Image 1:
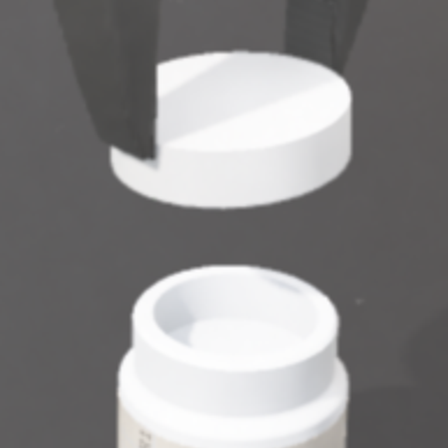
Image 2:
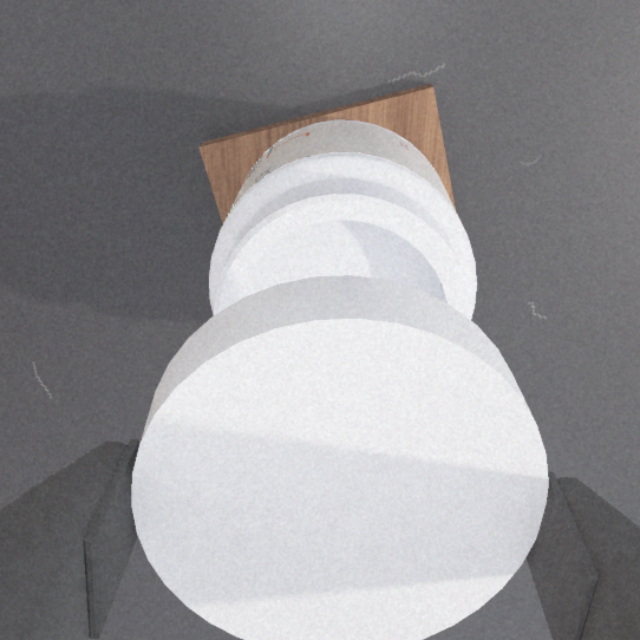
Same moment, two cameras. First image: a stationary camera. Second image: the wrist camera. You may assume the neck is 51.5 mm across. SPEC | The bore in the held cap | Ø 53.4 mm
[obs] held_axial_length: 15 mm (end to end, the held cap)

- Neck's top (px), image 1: (235, 313)
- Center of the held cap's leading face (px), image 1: (230, 154)
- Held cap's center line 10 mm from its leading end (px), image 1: (228, 116)
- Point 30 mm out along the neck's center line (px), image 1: (239, 206)
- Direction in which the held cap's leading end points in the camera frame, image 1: [0.07, 0.89, 0.45]
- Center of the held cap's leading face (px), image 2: (337, 450)
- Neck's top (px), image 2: (342, 325)
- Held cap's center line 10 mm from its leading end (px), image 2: (340, 489)
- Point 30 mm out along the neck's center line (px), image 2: (342, 392)
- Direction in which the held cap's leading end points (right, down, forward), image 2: [-0.05, -0.51, 0.86]
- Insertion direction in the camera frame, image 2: [0.00, -0.47, 0.89]
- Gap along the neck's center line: 43 mm
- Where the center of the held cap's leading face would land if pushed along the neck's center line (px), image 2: (339, 342)
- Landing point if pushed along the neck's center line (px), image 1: (225, 307)
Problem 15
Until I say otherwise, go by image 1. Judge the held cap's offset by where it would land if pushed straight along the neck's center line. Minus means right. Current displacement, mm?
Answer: 2 mm
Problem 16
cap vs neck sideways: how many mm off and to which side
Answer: 2 mm, left
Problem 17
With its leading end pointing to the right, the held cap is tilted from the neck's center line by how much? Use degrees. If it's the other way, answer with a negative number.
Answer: 4
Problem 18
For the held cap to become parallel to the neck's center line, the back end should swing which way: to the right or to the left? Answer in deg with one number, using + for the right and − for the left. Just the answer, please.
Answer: 4
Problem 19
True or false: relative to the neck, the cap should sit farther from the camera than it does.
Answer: False
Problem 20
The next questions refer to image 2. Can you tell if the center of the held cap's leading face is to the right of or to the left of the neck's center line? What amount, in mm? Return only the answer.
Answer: 1 mm left
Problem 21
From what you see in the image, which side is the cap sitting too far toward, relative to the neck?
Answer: The left
